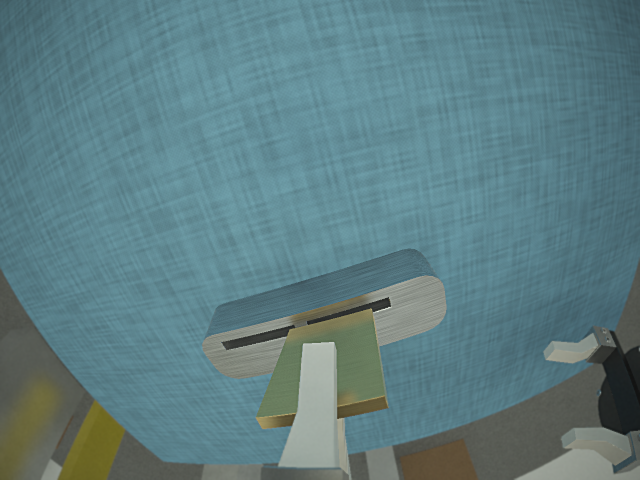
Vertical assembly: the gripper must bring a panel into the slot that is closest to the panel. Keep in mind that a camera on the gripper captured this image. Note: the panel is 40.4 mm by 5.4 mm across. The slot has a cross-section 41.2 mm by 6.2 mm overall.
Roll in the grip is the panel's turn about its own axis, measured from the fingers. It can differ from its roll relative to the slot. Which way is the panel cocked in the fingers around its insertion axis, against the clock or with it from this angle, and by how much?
Against the clock, 11°
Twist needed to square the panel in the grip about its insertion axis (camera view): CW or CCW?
CW
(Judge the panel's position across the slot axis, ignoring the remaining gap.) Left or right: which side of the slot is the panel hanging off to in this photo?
left
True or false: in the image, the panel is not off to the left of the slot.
False
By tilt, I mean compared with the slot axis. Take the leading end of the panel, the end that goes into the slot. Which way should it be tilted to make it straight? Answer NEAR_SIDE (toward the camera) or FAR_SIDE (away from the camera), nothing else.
NEAR_SIDE
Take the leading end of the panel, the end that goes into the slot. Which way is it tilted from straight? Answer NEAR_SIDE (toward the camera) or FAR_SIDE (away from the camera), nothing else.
FAR_SIDE
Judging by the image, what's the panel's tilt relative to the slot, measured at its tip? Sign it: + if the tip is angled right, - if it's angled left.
5°
